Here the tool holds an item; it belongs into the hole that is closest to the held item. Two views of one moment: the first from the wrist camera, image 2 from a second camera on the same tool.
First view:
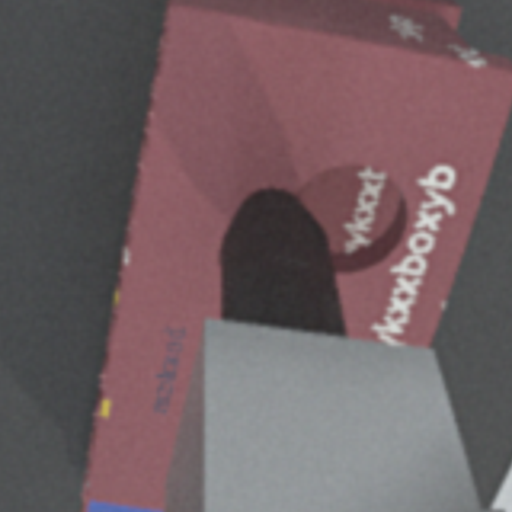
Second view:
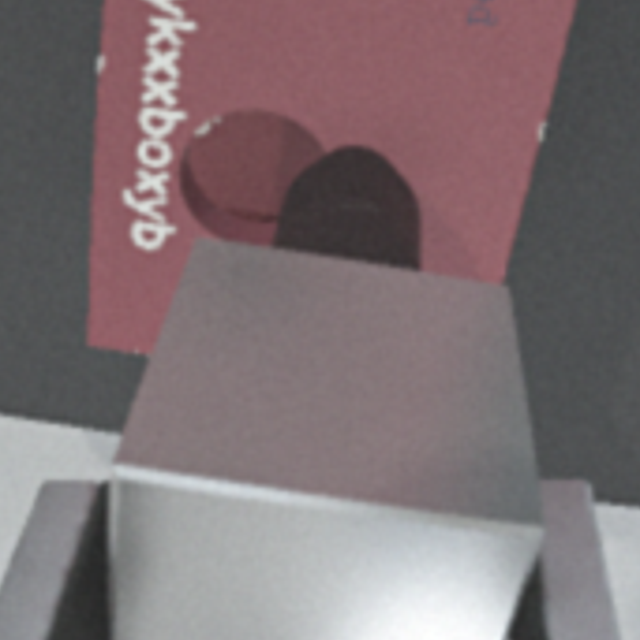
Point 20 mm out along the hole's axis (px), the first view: (367, 287)
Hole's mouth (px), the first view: (347, 220)
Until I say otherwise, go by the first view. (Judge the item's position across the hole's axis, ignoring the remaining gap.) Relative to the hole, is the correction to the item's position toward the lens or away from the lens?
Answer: Away from the lens
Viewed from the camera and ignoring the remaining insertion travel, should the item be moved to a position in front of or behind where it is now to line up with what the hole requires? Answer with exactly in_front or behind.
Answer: behind
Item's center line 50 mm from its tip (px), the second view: (327, 418)
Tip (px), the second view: (354, 186)
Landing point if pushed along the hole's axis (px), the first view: (270, 217)
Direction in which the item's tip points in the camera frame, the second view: [-0.01, -0.54, 0.84]
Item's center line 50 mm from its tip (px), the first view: (296, 445)
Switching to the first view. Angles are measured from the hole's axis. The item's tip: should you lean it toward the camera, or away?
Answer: away
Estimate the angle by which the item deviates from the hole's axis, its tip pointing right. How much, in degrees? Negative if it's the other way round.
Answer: 1.1
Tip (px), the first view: (270, 218)
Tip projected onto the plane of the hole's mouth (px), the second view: (354, 185)
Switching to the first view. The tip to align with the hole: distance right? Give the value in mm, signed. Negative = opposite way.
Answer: 12
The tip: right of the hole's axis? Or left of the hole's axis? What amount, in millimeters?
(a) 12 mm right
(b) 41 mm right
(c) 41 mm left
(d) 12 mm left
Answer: d
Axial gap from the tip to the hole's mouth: 0 mm
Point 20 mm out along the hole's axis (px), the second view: (232, 261)
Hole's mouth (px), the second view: (255, 181)
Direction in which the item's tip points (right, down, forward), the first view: [0.00, -0.43, 0.90]
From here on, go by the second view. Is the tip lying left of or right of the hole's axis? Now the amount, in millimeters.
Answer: Right, 12 mm
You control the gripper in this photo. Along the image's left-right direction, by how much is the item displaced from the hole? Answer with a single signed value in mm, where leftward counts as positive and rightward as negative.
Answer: -12 mm
